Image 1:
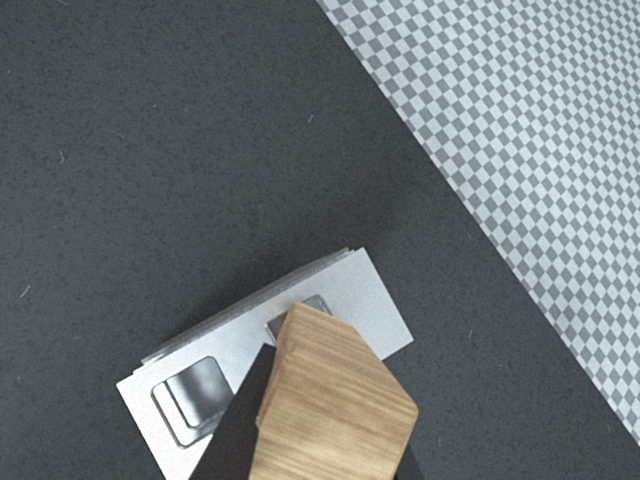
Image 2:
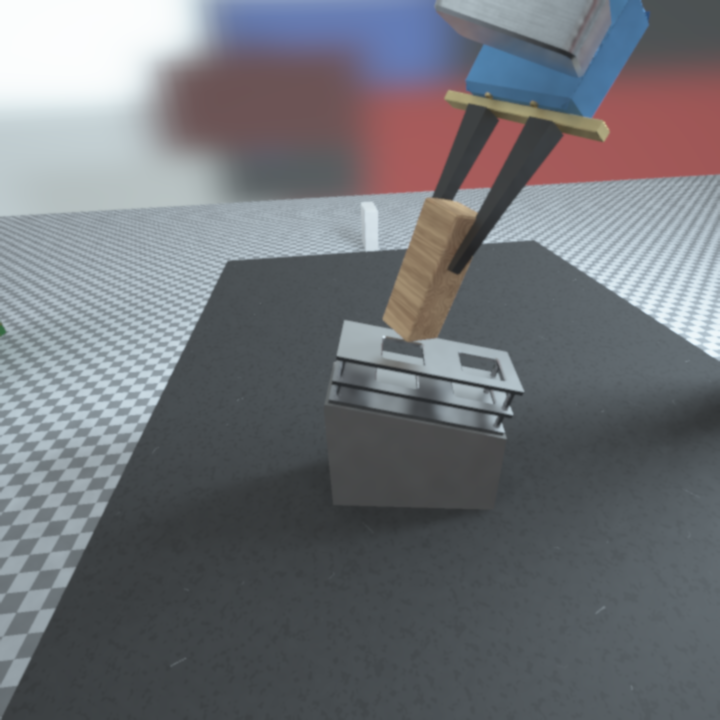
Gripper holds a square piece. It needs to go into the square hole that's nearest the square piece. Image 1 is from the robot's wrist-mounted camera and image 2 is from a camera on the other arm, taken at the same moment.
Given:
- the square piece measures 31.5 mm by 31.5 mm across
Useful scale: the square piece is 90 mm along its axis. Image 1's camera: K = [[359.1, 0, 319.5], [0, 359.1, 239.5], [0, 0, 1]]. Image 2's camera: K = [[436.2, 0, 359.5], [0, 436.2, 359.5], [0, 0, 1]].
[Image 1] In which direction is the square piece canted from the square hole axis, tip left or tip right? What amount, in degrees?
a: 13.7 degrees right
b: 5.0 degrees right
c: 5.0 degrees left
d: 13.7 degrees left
b
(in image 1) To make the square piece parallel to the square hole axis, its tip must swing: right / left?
left
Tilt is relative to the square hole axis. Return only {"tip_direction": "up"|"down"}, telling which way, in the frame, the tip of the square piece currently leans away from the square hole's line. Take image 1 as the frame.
{"tip_direction": "up"}
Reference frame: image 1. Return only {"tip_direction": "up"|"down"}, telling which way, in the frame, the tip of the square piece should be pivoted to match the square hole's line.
{"tip_direction": "down"}
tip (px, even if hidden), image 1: (311, 344)
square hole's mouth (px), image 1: (307, 337)
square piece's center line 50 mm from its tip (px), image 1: (316, 382)
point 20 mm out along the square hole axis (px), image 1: (311, 345)
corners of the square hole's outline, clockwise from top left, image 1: (263, 325), (319, 294), (348, 348), (294, 381)
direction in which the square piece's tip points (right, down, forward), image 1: [-0.06, 0.05, 1.00]
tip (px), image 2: (409, 329)
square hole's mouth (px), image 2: (403, 350)
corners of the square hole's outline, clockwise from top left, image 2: (383, 335), (423, 343), (425, 365), (382, 357)
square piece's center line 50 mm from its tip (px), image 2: (434, 266)
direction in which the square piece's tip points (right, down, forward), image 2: [-0.28, 0.80, 0.53]
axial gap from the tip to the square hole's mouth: 18 mm
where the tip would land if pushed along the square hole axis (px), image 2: (403, 350)
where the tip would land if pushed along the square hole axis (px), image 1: (307, 337)
